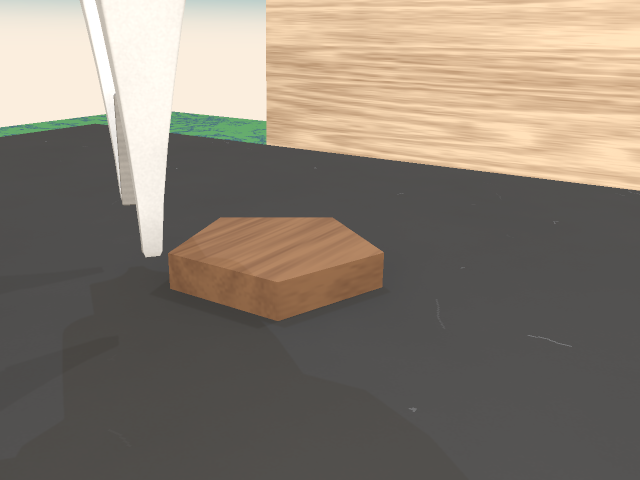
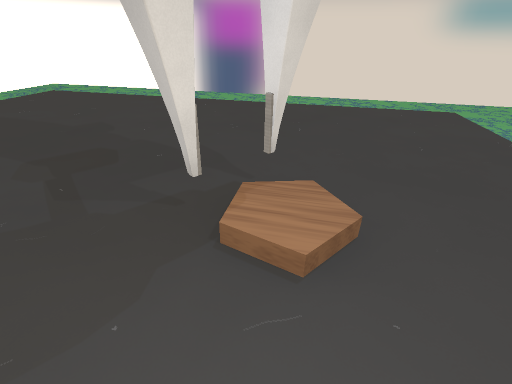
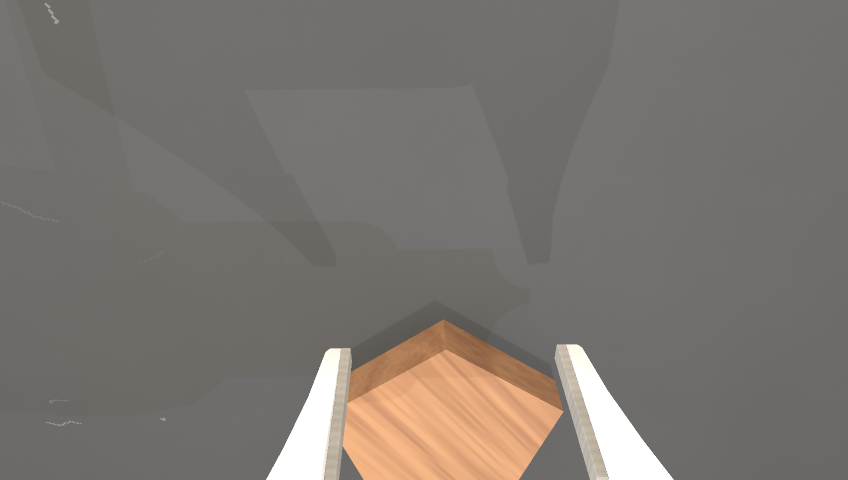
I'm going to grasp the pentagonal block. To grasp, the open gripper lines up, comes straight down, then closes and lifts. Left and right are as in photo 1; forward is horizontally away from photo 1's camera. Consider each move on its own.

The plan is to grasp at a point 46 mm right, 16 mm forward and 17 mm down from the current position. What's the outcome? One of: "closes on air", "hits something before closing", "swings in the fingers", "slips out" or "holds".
hits something before closing

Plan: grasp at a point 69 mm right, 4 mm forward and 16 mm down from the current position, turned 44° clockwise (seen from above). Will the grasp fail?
Yes

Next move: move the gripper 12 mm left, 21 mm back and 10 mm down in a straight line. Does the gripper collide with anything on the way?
No
